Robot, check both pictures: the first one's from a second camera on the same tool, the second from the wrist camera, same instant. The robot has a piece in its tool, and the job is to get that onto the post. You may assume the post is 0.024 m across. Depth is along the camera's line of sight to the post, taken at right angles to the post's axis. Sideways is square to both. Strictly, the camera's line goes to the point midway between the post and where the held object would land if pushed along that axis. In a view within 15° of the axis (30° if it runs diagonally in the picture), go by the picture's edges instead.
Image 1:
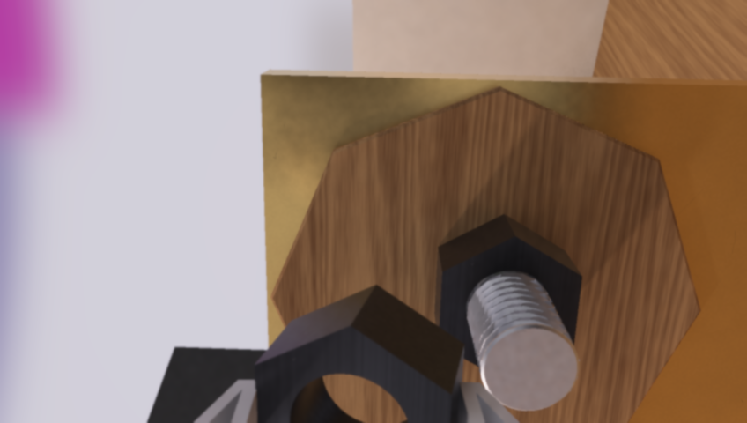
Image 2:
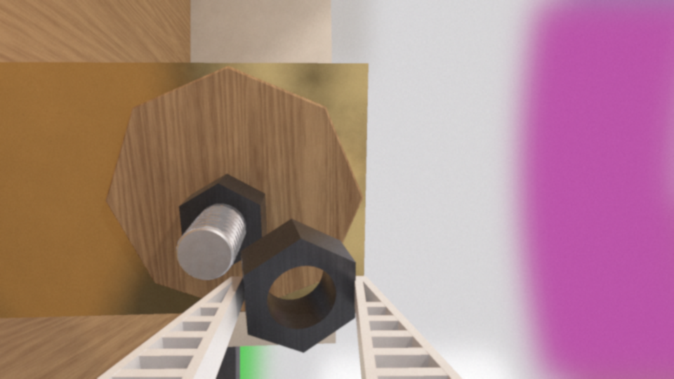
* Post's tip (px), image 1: (530, 370)
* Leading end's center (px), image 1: (374, 377)
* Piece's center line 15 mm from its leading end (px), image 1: (356, 414)
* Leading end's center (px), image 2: (292, 271)
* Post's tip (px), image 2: (204, 255)
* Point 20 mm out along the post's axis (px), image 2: (190, 278)
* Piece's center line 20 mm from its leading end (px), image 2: (302, 297)
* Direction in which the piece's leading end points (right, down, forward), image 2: [-0.26, -0.27, 0.93]
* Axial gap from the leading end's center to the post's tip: 10.5 mm
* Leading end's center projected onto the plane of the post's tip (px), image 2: (294, 260)
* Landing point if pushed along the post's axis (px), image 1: (375, 353)
